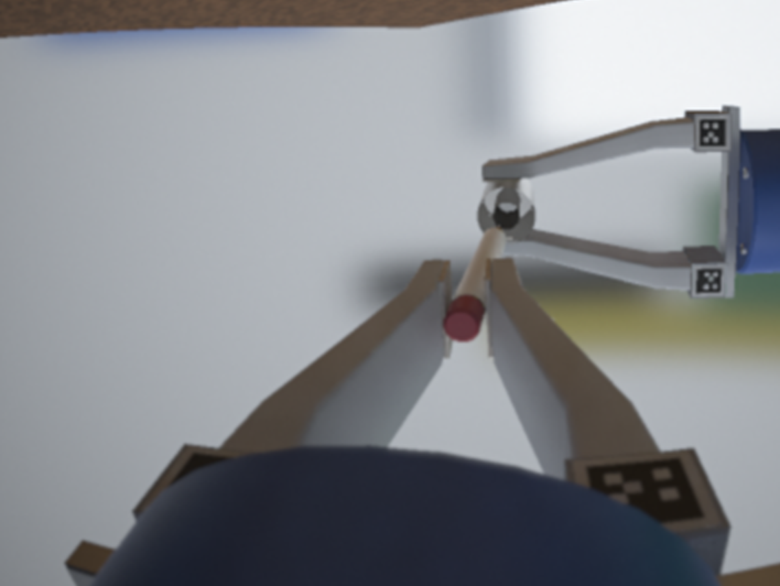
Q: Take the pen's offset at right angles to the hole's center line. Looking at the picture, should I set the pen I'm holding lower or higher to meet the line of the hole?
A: higher
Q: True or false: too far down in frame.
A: True
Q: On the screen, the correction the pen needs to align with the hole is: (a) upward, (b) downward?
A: (a) upward
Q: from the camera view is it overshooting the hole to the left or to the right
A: to the left
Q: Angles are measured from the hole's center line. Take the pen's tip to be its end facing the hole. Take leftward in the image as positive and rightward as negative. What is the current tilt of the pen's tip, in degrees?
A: -2.4°
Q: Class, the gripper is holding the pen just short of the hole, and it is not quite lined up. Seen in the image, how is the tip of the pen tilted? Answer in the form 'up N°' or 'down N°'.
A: down 1.8°
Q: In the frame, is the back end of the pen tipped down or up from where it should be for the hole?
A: up
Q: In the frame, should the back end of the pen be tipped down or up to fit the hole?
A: down
